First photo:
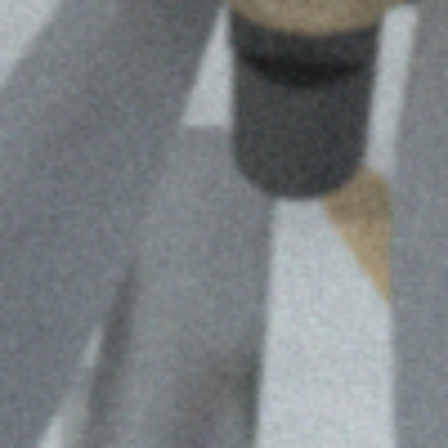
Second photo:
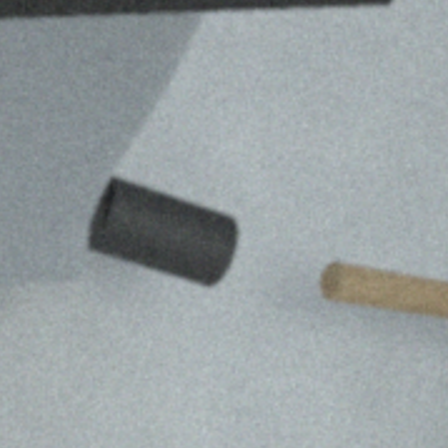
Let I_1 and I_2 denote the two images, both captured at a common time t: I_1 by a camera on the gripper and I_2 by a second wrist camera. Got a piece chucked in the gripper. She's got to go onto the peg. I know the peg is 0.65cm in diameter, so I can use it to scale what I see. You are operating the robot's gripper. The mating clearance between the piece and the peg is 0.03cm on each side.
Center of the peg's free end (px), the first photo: [355, 196]
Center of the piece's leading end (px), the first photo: [299, 142]
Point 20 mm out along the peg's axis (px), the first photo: [311, 124]
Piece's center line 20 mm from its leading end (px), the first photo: [307, 21]
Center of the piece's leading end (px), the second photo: [220, 252]
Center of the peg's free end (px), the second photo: [330, 280]
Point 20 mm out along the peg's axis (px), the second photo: [231, 264]
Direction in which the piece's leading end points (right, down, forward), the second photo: [0.90, 0.25, 0.35]
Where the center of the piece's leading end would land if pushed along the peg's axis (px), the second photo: [343, 273]
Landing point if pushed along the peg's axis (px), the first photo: [355, 227]
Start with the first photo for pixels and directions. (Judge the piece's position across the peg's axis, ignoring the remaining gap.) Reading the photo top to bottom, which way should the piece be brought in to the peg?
Toward the top
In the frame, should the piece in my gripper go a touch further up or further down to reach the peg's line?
up
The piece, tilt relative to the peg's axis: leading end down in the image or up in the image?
Down
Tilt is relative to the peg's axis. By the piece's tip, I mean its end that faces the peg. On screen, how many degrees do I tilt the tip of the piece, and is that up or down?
7.9°, up
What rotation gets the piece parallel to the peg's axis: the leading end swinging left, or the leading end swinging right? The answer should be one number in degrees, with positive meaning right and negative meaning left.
+12.7
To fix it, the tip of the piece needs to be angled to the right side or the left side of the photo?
It needs to be angled to the right side.
